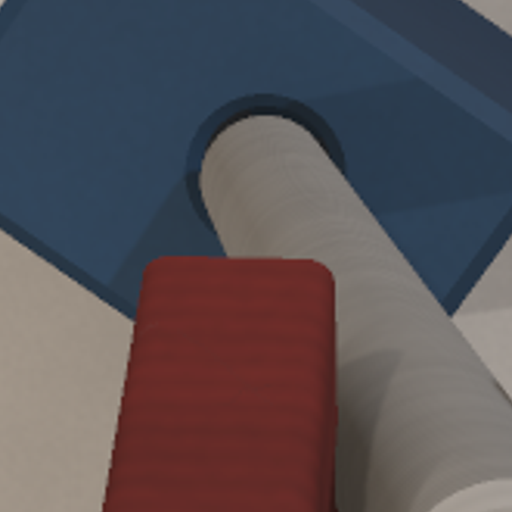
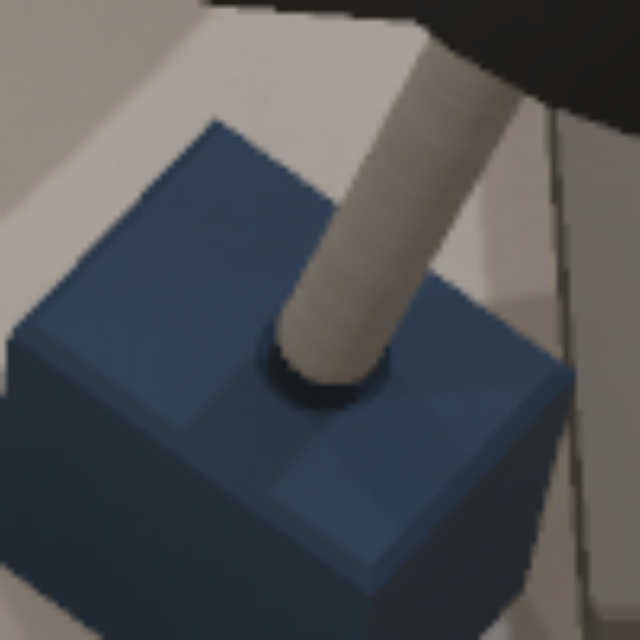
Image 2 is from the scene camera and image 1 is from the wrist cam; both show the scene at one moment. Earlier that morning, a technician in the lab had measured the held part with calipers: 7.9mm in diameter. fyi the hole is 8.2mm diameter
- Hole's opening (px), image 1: (265, 174)
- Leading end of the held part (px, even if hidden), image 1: (263, 177)
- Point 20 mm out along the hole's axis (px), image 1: (237, 247)
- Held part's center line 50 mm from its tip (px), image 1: (380, 377)
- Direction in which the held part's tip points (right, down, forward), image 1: [-0.10, -0.15, 0.98]
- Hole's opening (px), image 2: (324, 356)
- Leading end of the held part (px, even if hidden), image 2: (326, 343)
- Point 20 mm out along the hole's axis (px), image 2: (350, 218)
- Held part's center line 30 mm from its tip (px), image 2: (441, 131)
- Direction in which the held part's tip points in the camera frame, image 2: [-0.15, 0.42, 0.90]
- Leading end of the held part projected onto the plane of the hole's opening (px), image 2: (324, 355)
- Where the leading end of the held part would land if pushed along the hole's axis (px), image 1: (265, 172)
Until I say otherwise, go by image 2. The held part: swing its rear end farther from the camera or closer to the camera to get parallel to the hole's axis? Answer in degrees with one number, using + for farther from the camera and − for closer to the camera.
-2.7
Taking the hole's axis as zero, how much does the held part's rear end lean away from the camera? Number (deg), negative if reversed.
+2.7
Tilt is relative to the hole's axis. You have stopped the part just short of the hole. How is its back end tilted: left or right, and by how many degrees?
Right, 10.0°
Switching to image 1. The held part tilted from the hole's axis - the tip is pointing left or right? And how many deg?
Left, 10.3°
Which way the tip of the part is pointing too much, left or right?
It points too much to the left.
